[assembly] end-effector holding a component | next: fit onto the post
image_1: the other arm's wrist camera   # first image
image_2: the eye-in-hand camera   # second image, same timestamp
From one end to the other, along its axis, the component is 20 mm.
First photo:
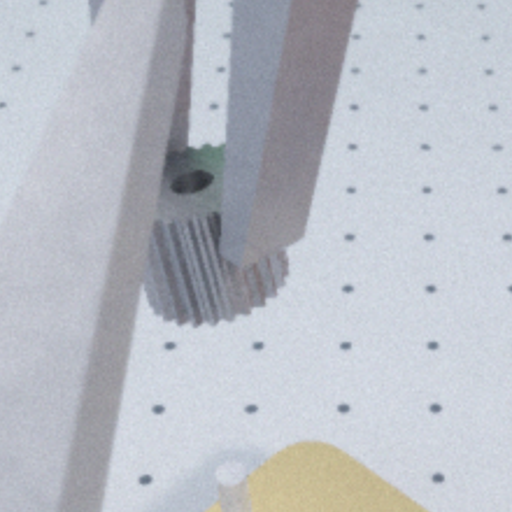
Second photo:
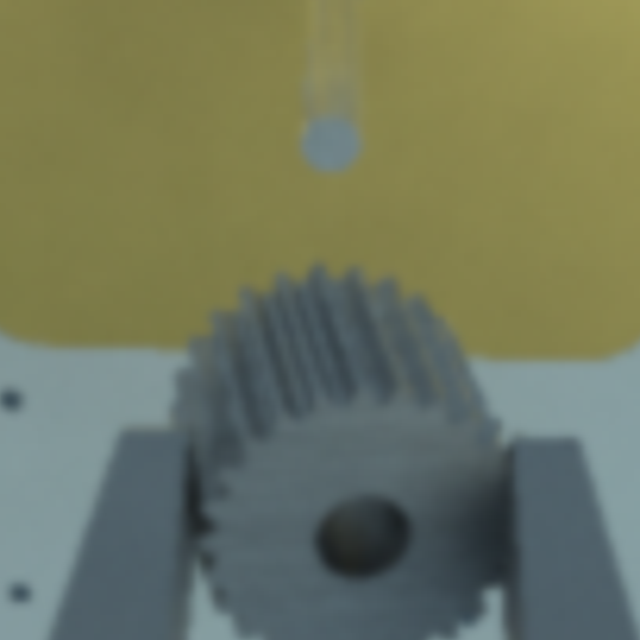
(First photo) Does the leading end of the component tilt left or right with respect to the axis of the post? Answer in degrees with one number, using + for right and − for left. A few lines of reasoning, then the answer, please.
Leading end at [219, 282]
10 mm back along its center line: [205, 232]
If it were straight, that would be at [212, 236]
The difference has a component of 5.8 px left
At about 6.36 px/mm, that's 5.8 / 6.36 = 0.9 mm
Its rear end leans asin(0.9 / 10) = 5° that way, so its leading end points right
So: 5

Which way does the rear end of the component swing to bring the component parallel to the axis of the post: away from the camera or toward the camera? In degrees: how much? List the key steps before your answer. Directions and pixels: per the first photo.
Leading end at [219, 282]
10 mm back along its center line: [205, 232]
If it were straight, that would be at [212, 236]
The difference has a component of 6.2 px away from the camera
At about 4.08 px/mm, that's 6.2 / 4.08 = 1.5 mm
Its rear end leans asin(1.5 / 10) = 9° that way, so its leading end points toward the camera
So: toward, 9 deg

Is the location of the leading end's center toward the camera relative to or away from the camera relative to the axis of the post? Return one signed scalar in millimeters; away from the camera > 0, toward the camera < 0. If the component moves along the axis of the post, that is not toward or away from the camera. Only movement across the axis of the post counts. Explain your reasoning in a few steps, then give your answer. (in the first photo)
The first photo: leading end at [219, 282], post at [230, 473]
The second photo: leading end at [320, 403], post at [330, 144]
Let g be the gap along the axis, d the offset away from the first photo's camera, and s the offset to the right in the first photo
s ≈ 3.1 mm
In the first photo it looks 30.1 mm out along the axis: 0.65 g + 0.76 d - 0.01 s = 30.1
In the second photo it looks 0.1 mm across the axis (right is positive): 0.83 d - 0.56 s = 0.1
Solving: g = 43.8 mm, d = 2.2 mm
So: 2.2
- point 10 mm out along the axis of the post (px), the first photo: [224, 435]
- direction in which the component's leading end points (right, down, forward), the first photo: [0.15, 0.87, 0.47]
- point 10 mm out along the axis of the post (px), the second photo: [328, 186]
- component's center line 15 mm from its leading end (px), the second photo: [352, 504]
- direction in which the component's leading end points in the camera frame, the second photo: [-0.18, -0.56, 0.81]
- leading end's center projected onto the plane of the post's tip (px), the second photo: [329, 183]
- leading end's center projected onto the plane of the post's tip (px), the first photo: [246, 460]
